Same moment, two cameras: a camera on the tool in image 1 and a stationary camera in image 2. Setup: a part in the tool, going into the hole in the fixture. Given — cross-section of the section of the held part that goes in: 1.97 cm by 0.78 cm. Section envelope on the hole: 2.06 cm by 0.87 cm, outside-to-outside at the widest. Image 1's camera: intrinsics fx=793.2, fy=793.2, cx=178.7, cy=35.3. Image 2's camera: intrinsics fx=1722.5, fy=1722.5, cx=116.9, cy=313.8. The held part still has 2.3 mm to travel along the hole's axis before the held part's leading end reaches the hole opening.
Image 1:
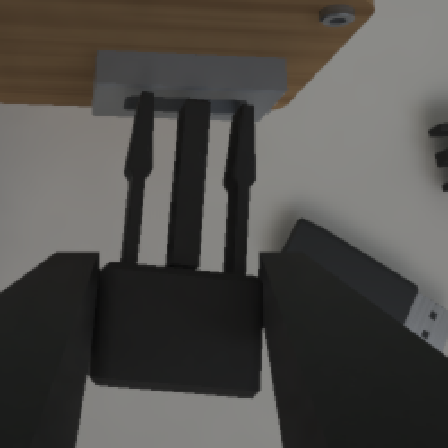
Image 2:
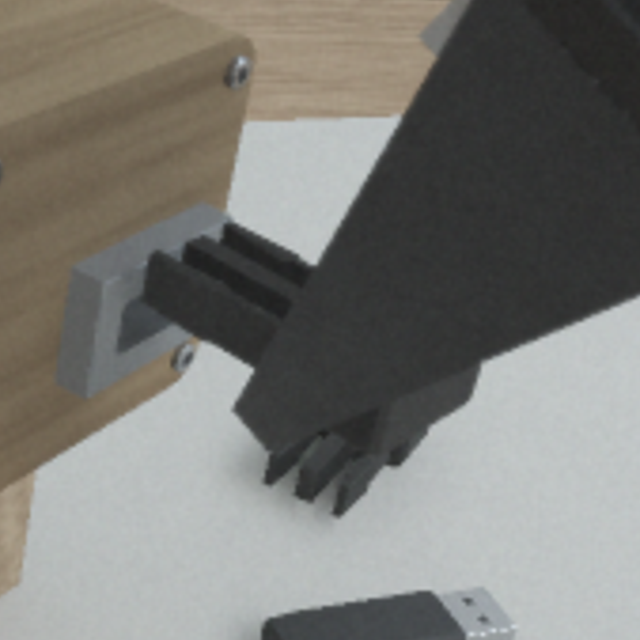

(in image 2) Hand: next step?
Swing the part's back end 3° toward the top of the picture and 4° away from the viewer, pivoting on its tip. Shift the part 7.2 mm toward the bottom of the picture and 4.3 mm away from the viewer. Then push it straight in.
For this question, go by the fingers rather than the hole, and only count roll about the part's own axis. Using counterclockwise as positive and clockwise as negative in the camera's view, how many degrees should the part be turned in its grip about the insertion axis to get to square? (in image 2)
+9°
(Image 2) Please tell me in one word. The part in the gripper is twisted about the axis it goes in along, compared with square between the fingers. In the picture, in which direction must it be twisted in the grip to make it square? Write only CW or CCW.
CCW
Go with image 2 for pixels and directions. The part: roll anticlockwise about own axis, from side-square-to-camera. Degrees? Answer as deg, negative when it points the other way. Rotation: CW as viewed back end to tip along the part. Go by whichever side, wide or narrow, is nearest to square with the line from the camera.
33
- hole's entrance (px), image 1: [184, 105]
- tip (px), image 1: [194, 105]
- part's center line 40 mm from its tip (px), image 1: [172, 379]
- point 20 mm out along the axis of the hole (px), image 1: [185, 226]
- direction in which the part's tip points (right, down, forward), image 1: [0.08, -0.93, 0.36]
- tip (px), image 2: [187, 260]
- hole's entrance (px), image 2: [163, 306]
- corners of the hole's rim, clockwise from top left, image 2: [123, 304], [209, 257], [199, 309], [114, 357]
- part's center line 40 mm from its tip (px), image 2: [425, 395]
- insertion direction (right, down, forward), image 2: [-0.78, -0.41, 0.47]
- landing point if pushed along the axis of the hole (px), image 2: [173, 254]
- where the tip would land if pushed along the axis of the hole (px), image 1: [194, 91]
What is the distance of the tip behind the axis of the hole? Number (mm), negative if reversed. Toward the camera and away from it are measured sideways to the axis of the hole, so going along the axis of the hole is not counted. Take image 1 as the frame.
-8.2
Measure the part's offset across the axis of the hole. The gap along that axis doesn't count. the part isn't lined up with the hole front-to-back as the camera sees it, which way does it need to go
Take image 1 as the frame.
back, away from the camera
